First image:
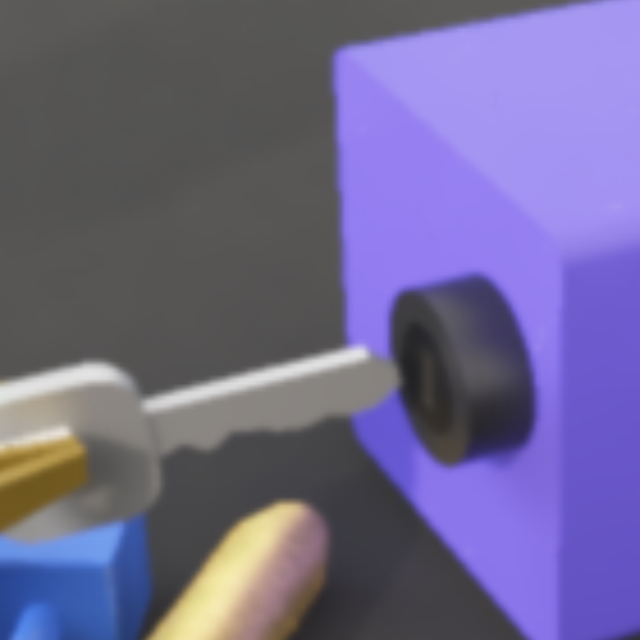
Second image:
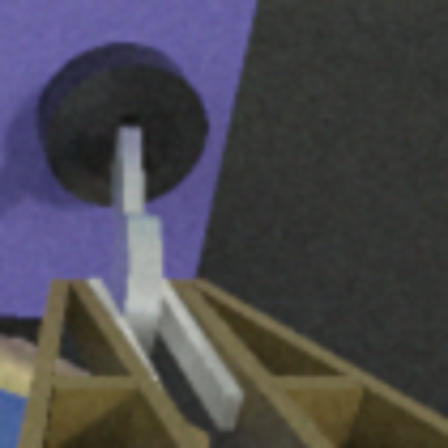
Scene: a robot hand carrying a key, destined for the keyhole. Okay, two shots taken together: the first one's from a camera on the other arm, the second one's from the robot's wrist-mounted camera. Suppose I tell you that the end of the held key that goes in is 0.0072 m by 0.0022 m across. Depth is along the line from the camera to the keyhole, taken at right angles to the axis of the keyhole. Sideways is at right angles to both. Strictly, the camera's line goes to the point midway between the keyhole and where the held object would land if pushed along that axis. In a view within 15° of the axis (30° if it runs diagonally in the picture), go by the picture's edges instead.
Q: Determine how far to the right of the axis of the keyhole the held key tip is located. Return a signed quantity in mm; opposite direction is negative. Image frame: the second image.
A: 0

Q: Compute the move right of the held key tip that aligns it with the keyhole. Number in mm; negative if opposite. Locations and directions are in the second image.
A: 0

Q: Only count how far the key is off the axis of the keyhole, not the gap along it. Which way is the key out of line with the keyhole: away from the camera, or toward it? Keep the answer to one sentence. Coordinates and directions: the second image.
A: It is out of line toward the camera.

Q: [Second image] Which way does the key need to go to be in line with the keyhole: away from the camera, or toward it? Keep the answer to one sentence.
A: It needs to go away from the camera.

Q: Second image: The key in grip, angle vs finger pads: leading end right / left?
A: Right

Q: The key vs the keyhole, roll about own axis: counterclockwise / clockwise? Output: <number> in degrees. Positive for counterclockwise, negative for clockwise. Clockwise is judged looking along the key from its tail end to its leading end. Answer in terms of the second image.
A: 0
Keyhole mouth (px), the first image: (427, 379)
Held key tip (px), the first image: (396, 372)
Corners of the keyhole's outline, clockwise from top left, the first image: (422, 345), (431, 355), (432, 412), (423, 401)
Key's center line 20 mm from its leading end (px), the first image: (218, 417)
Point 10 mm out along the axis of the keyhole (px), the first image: (344, 400)
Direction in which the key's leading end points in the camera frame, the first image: [0.94, -0.25, 0.24]
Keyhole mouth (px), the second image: (126, 138)
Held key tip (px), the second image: (126, 140)
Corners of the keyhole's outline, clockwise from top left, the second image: (121, 112), (140, 113), (131, 164), (112, 163)
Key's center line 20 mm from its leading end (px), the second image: (127, 227)
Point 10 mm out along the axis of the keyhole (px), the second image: (144, 171)
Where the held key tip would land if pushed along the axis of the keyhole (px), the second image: (120, 130)
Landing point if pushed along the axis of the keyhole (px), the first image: (423, 365)

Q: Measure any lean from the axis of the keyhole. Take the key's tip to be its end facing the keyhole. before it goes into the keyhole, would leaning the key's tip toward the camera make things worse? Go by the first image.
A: yes

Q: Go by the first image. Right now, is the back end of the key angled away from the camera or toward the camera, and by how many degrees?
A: Away from the camera, 13 degrees
